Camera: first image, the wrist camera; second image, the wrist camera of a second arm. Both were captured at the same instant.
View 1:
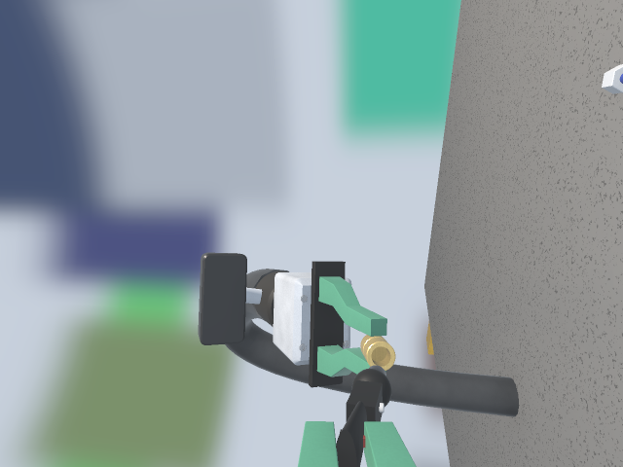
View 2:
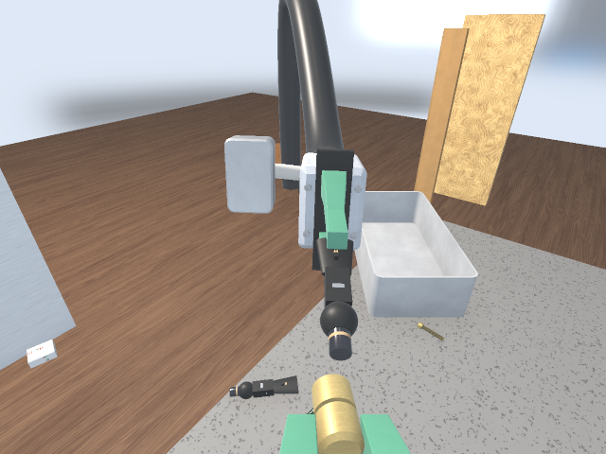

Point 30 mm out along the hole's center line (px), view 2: [321, 334]
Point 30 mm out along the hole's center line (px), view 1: [395, 375]
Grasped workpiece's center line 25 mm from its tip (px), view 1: [368, 399]
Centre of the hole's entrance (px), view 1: [381, 356]
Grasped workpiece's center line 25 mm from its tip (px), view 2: [338, 303]
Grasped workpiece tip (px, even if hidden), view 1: [376, 374]
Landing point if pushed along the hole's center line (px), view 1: [372, 367]
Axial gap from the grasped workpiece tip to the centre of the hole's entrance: 12.1 mm

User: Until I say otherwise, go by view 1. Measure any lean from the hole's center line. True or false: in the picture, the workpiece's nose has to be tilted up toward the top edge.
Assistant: False

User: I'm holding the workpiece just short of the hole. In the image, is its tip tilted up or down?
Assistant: Up
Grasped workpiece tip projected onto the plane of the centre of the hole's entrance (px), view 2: [346, 378]
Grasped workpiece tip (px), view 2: [340, 354]

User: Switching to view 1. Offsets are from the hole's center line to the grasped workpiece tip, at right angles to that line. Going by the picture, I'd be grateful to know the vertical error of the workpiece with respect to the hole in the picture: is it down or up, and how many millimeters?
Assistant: Down, 5.1 mm

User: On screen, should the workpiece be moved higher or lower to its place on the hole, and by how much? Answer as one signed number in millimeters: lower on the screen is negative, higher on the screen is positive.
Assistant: +5.1 mm
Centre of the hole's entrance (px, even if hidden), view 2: [331, 388]

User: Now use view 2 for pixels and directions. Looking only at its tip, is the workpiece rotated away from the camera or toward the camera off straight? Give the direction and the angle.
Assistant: Away from the camera, 16°

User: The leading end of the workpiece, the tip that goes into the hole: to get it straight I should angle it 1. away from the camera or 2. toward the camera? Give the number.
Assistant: 2

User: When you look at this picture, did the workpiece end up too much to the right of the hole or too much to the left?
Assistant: right

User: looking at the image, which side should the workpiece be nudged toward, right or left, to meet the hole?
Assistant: left
